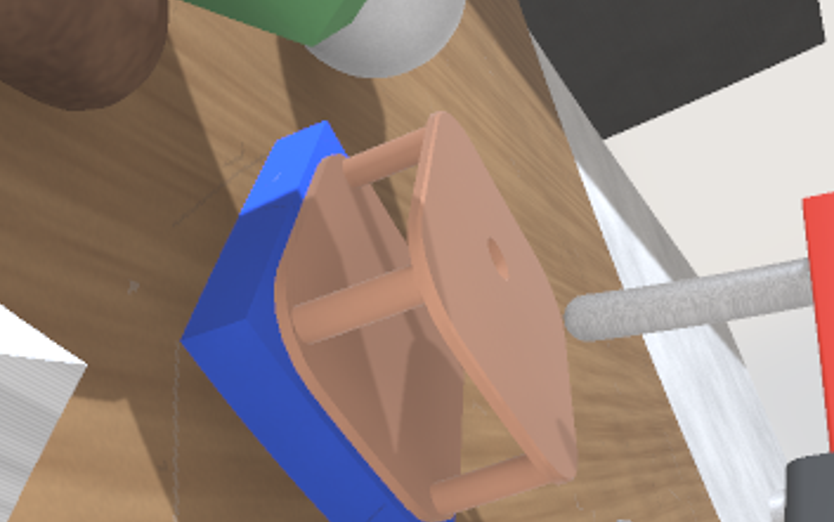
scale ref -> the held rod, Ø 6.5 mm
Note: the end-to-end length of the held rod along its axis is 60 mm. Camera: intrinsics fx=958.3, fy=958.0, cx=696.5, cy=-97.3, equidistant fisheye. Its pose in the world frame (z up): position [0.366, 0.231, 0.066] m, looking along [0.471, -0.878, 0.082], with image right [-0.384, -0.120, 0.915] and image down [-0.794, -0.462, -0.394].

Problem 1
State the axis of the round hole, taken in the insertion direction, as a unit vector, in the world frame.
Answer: [0.00, 0.00, -1.00]
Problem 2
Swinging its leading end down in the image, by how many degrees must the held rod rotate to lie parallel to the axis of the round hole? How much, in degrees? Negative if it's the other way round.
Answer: +13
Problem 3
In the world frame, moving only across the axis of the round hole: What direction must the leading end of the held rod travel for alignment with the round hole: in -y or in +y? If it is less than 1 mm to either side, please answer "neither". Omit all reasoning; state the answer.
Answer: -y
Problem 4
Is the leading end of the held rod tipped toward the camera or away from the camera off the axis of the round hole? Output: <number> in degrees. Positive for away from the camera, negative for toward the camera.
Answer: +8
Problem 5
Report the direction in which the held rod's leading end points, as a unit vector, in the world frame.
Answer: [0.24, -0.08, -0.97]
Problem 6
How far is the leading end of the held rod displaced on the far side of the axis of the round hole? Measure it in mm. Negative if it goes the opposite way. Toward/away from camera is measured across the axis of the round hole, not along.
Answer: -6
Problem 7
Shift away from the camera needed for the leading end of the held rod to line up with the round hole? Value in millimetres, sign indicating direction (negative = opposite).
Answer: +6
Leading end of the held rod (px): (565, 320)
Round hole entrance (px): (498, 259)
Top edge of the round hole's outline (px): (489, 237)
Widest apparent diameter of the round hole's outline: 46 px
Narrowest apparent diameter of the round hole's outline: 12 px
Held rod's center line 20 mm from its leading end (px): (709, 299)
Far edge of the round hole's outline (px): (503, 257)
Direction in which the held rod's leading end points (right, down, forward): [-0.97, 0.23, 0.11]
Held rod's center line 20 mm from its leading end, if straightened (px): (701, 266)
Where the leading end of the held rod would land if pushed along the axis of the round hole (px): (519, 338)
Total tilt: 15°
